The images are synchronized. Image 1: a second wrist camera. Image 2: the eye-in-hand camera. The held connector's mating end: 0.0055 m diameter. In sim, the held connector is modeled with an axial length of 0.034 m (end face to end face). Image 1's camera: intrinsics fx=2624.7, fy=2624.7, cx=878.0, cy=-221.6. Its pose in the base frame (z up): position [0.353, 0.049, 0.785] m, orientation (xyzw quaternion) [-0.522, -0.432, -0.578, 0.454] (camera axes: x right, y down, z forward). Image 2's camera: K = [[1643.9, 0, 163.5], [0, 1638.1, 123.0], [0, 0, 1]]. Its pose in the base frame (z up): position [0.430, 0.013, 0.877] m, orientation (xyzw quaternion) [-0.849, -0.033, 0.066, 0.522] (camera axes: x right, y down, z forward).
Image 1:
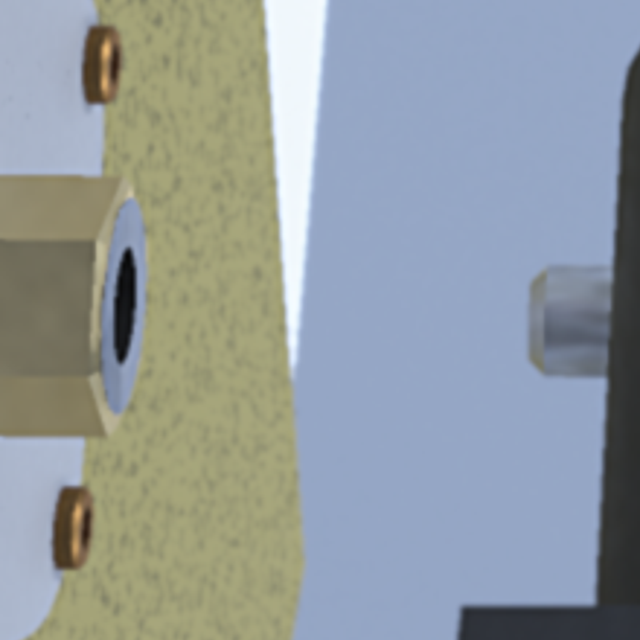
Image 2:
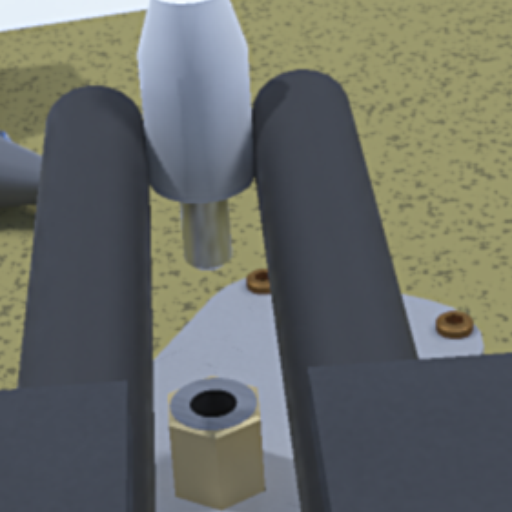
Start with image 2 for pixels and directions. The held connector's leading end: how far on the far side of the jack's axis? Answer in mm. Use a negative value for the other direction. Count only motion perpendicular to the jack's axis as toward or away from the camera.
0.1

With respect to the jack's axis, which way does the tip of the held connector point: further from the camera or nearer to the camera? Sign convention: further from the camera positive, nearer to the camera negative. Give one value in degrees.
0

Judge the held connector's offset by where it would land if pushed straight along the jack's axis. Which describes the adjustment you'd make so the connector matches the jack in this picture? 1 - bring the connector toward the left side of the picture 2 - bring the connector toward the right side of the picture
1
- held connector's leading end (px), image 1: (529, 320)
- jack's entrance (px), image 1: (124, 305)
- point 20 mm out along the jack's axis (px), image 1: (534, 309)
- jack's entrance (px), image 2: (213, 403)
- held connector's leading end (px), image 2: (208, 261)
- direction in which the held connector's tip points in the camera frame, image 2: [0.08, 0.89, 0.45]
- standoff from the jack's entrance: 19.7 mm
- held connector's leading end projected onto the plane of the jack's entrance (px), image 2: (219, 402)
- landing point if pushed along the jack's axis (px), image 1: (125, 317)
